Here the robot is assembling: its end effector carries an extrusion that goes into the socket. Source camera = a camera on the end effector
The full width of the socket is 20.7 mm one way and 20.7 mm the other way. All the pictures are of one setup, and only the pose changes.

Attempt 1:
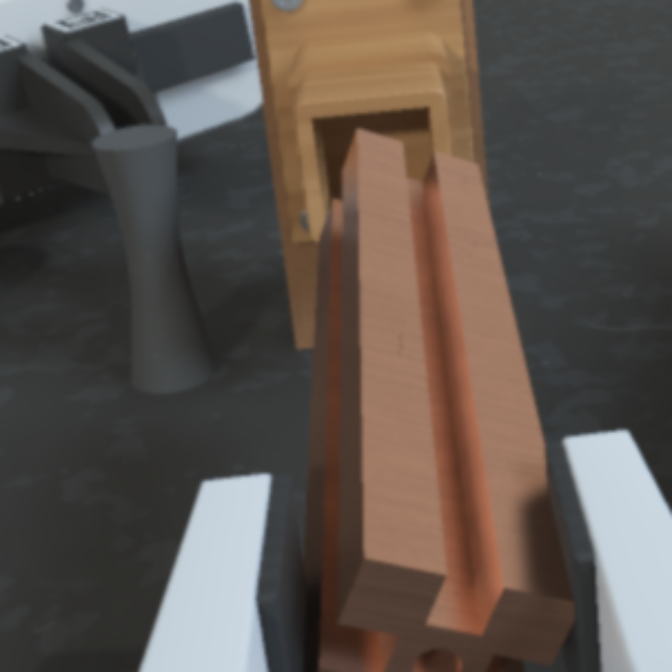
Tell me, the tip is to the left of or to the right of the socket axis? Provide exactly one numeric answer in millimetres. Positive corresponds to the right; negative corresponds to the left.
3.2
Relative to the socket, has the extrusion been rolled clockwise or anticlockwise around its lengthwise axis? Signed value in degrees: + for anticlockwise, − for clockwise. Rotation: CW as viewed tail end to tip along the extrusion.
-24
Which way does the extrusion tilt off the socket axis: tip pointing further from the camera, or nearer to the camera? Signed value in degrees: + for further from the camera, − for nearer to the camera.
-6
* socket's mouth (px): (376, 168)
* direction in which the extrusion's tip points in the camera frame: [-0.12, -0.40, 0.91]

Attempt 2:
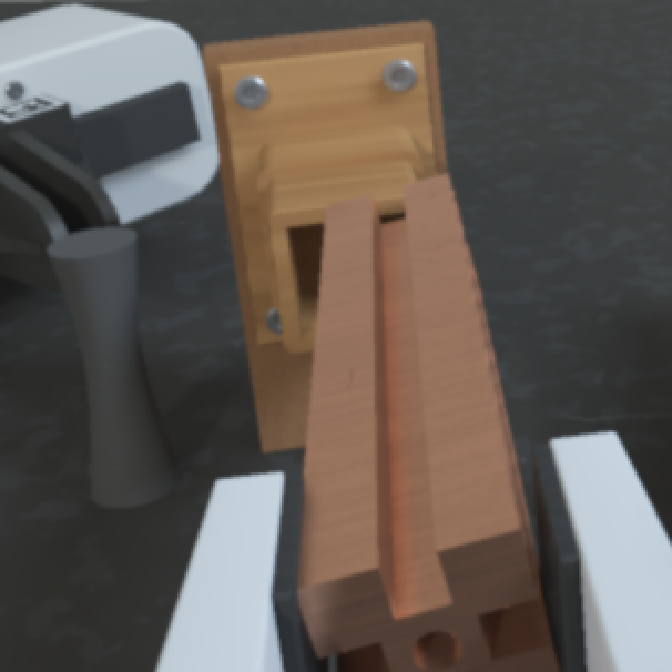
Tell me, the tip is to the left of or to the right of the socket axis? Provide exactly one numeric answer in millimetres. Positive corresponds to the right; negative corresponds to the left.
9.2
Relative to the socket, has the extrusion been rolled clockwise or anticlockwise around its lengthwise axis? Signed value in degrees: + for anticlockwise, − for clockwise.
9
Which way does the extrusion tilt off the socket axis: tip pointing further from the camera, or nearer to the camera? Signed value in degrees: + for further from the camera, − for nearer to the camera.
-1
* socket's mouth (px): (354, 275)
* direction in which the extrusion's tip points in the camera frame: [-0.11, -0.31, 0.95]

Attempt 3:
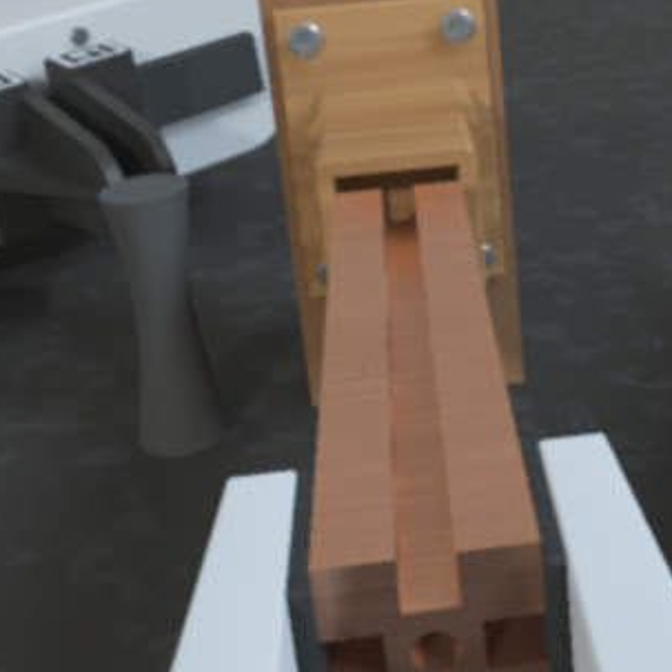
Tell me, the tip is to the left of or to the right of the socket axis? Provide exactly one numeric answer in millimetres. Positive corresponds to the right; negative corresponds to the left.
0.0
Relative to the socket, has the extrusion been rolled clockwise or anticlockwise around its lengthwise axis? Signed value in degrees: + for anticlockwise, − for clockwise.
0
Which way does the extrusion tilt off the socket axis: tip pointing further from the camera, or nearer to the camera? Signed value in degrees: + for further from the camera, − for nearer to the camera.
0
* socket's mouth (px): (402, 229)
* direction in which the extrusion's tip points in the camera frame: [-0.11, -0.31, 0.95]
